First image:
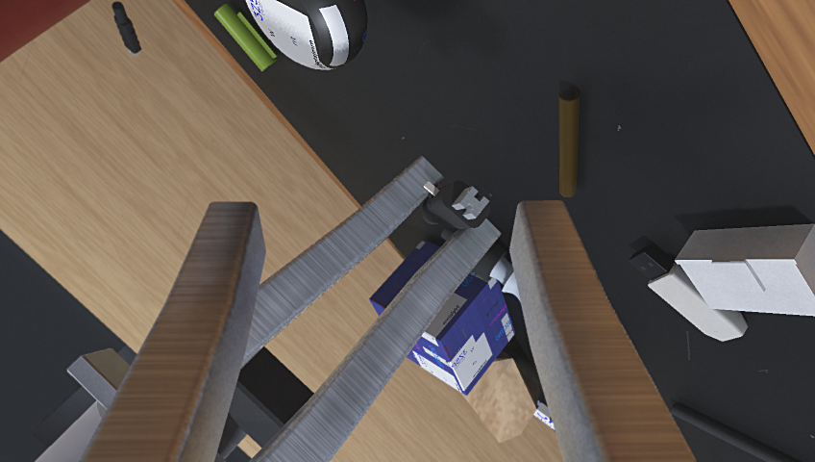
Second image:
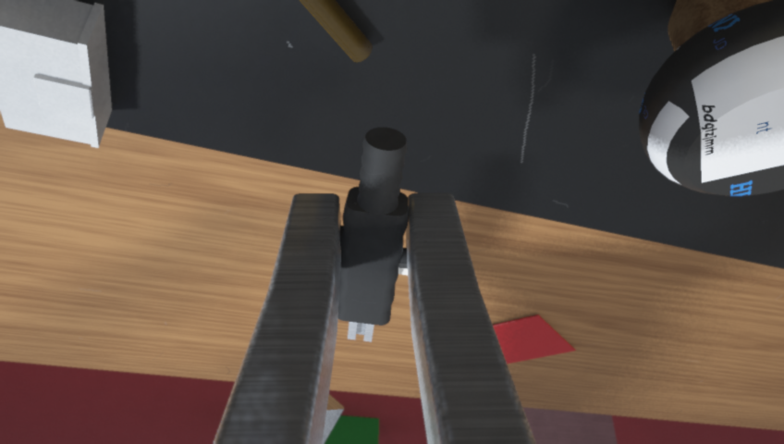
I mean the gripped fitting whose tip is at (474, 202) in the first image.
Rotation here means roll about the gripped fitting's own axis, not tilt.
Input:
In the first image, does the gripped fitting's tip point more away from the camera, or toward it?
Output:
Toward
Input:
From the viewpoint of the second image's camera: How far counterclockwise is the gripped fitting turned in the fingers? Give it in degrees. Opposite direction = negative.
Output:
-5
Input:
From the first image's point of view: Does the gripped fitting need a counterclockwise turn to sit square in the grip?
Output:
No
